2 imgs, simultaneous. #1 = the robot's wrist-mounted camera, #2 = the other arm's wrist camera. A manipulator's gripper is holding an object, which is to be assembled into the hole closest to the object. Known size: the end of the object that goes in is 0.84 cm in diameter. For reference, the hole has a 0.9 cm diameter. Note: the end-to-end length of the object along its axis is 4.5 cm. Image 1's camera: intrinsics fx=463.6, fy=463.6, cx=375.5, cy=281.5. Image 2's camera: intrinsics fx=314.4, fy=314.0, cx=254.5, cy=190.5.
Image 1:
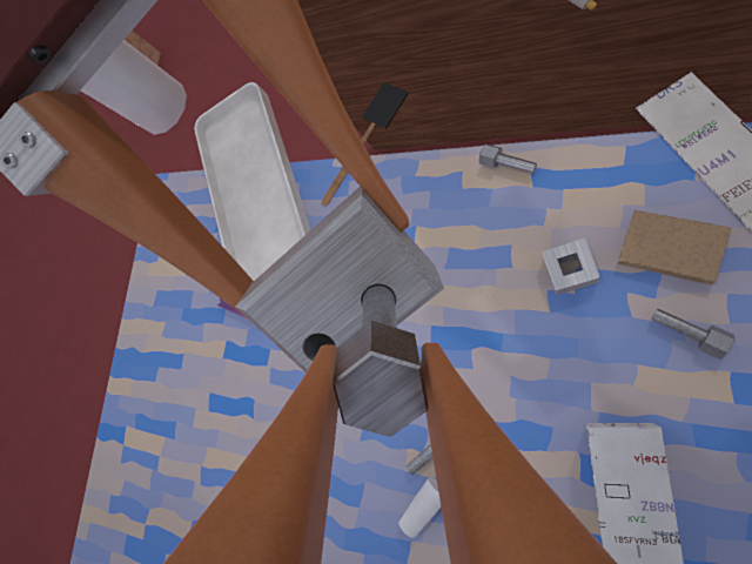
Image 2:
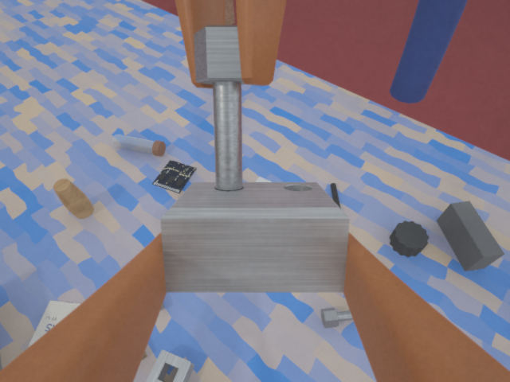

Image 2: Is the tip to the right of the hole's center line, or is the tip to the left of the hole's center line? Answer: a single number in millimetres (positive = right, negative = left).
0
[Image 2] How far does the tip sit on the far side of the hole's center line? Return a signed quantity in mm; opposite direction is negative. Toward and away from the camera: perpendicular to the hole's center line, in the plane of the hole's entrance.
0
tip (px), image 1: [378, 300]
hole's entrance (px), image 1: [378, 300]
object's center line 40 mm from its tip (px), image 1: [380, 382]
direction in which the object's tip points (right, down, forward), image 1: [0.00, -0.34, 0.94]
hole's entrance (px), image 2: [229, 187]
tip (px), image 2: [229, 187]
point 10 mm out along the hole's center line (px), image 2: [228, 155]
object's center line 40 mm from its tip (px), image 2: [226, 50]
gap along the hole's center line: 0 mm
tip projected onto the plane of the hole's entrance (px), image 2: [229, 187]
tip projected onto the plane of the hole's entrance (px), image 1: [378, 300]
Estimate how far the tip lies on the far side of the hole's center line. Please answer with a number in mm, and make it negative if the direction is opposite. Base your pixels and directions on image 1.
0
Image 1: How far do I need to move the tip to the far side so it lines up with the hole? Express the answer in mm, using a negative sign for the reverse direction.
0
